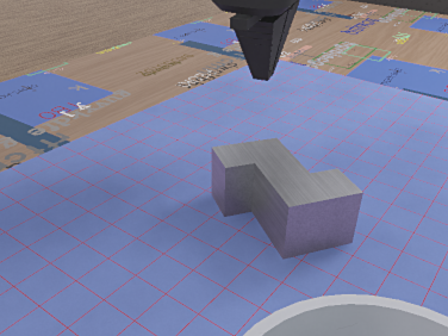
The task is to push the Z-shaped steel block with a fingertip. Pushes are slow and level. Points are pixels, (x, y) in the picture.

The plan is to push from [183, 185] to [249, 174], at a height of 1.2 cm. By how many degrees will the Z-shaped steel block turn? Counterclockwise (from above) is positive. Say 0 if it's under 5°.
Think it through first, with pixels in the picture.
In the picture, it goes mostly right.
The center of mass is at [279, 193]. Projected to the push's height, it's at [278, 201].
The push's line passes above the center of mass.
Pushing right, above the center of mass, turns it clockwise.
Answer: -33
